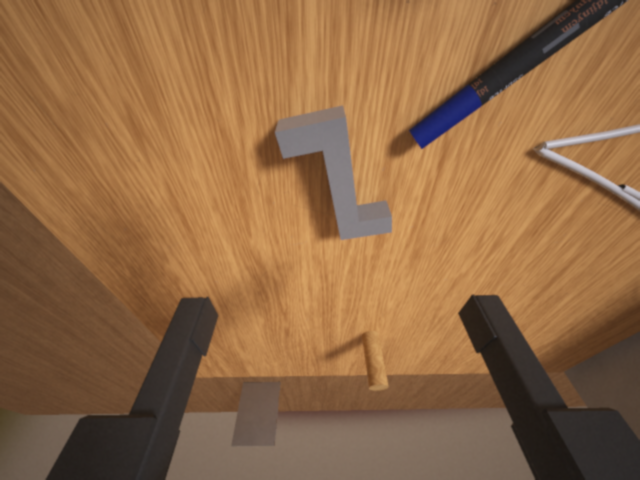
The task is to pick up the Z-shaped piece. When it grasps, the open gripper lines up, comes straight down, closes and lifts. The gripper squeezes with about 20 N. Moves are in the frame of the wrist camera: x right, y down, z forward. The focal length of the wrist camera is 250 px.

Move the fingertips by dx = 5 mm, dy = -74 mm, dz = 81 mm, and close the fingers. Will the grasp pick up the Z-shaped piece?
Yes.

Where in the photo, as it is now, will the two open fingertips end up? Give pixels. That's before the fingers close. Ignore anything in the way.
(266, 180) and (409, 180)
